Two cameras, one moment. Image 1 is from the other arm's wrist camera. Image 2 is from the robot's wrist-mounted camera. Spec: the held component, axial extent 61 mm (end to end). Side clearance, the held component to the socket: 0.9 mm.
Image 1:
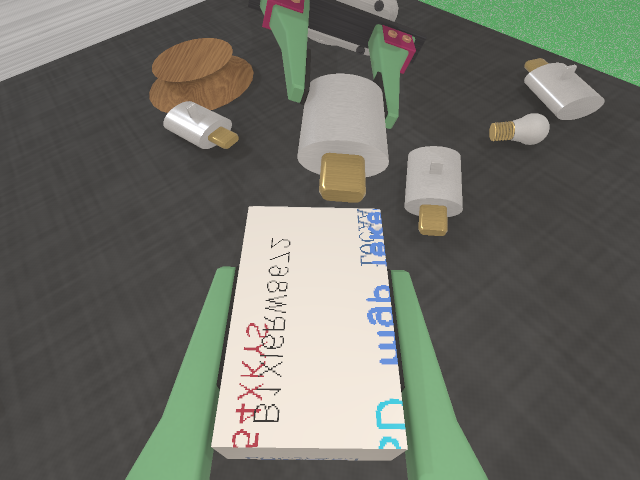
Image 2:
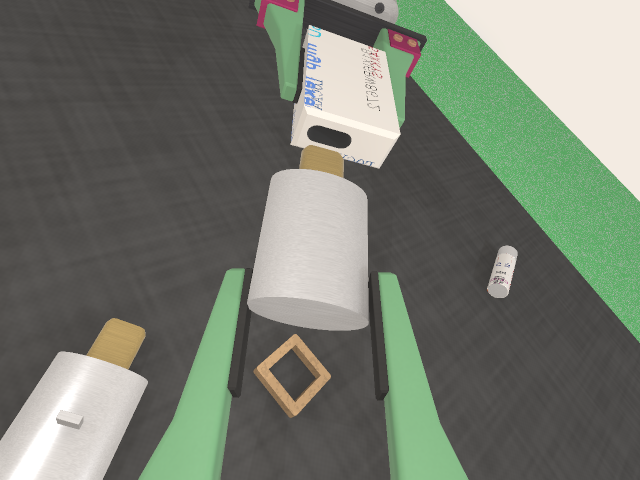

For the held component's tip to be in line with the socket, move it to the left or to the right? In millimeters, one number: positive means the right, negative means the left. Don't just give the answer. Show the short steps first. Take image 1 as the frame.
Tip at (342, 196), socket at (334, 222)
Gap along the axis ≈ 10.6 mm
Pushed straight in, it lands at (343, 221)
Its miss has a component of 8.4 px to the right
Scale that way ≈ 3.27 px/mm
Offset = 8.4 / 3.27 = 2.6 mm
Final answer: -2.6
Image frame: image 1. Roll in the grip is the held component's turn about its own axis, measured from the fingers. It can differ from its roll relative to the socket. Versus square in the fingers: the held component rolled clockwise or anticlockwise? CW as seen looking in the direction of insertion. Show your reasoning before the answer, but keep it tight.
Across its tip, its midline runs from (322, 194) to (362, 197)
Square in the fingers, that would run from (323, 190) to (361, 201)
So it's rolled about 15° clockwise
Final answer: clockwise
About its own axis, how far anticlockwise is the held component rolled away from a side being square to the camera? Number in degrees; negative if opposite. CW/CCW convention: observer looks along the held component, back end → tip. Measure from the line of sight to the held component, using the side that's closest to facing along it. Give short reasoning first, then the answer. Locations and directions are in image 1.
Across its tip, its midline runs from (322, 194) to (362, 197)
Square to the camera, that would run from (321, 196) to (362, 196)
So it's rolled about 5° anticlockwise
Final answer: 5
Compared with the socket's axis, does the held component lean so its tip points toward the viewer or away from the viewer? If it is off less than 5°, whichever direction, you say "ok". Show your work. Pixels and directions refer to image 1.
Tip at (342, 196)
50 mm back along its center line: (344, 108)
If it were straight, that would be at (338, 104)
The difference has a component of 4.1 px away from the viewer
At about 2.18 px/mm, that's 4.1 / 2.18 = 1.9 mm
Its back end leans asin(1.9 / 50) = 2° that way, so its tip points toward the viewer
Final answer: ok
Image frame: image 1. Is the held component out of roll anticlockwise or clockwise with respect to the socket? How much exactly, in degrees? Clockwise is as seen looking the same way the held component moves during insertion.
2° anticlockwise
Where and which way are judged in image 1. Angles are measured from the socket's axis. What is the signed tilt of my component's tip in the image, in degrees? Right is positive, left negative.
-2°
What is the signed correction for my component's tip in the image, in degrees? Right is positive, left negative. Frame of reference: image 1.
2°
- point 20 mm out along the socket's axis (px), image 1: (333, 176)
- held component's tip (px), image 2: (323, 153)
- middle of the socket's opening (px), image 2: (329, 137)
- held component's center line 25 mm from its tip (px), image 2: (318, 208)
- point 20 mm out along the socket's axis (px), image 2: (329, 175)
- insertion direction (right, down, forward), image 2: [0.01, -0.80, 0.60]
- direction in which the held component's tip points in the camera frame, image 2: [0.06, -0.81, 0.58]
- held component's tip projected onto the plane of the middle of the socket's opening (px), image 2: (323, 134)
